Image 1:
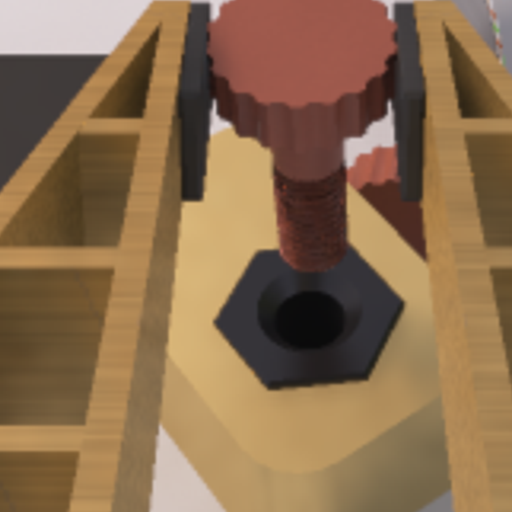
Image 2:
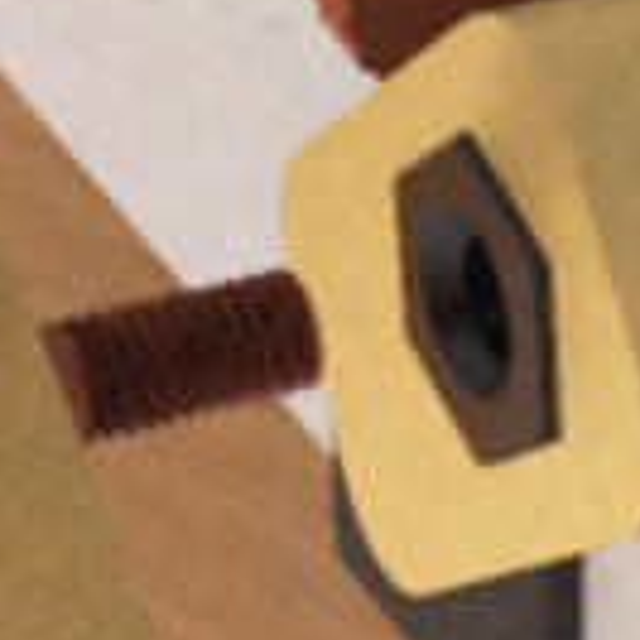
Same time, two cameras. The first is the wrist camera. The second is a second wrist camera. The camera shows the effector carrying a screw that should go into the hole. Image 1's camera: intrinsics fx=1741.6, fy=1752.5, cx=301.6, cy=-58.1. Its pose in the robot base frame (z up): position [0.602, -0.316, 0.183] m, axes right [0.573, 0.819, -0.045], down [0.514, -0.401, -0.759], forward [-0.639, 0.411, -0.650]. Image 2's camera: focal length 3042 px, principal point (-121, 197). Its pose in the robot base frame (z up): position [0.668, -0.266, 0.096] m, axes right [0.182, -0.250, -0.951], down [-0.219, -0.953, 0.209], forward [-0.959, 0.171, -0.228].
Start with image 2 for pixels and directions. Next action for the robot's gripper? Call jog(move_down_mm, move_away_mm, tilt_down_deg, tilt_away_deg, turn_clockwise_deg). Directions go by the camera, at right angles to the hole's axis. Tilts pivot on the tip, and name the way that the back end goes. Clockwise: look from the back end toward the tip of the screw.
jog(1.0, 0.1, 0, 0, 0)
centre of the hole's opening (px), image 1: (309, 309)
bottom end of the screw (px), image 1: (313, 245)
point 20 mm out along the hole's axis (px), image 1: (301, 192)
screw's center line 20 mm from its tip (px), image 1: (305, 120)
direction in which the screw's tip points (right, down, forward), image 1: [0.04, 0.76, 0.65]
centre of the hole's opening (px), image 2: (464, 305)
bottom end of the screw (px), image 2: (298, 328)
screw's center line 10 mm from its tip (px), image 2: (143, 365)
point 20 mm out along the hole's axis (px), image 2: (157, 378)
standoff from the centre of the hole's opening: 11 mm
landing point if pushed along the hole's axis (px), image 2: (461, 289)
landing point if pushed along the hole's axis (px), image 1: (317, 306)

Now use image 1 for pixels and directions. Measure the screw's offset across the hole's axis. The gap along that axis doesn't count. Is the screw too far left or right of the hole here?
right

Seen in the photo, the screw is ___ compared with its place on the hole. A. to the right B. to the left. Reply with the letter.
A
